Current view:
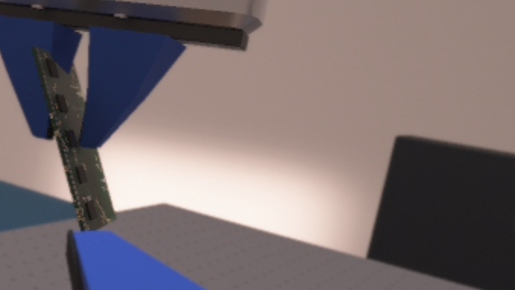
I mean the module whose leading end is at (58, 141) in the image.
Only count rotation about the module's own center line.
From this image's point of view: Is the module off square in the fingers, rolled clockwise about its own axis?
No
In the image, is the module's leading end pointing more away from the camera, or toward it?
Toward
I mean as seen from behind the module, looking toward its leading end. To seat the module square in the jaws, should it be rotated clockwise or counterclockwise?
Counterclockwise
